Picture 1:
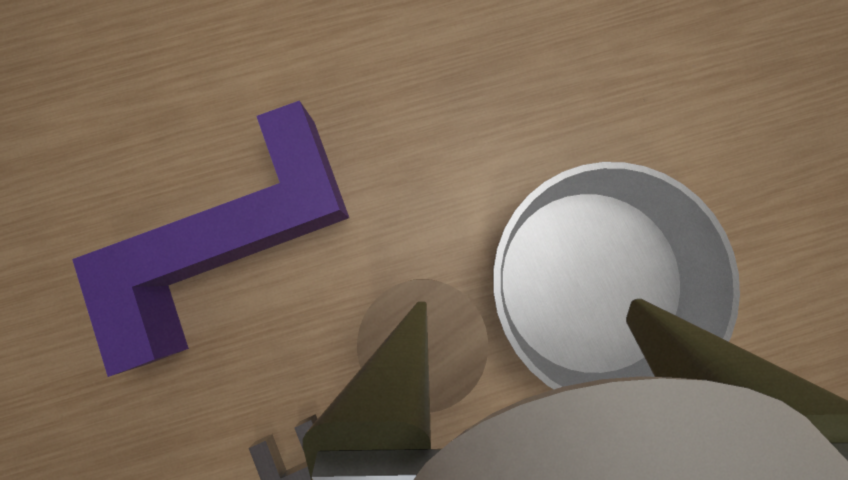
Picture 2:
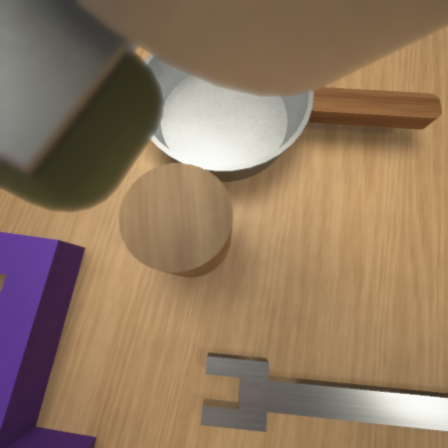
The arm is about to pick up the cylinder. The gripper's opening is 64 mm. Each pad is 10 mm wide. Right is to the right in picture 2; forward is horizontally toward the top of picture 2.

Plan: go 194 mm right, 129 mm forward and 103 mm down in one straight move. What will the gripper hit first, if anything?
Nothing
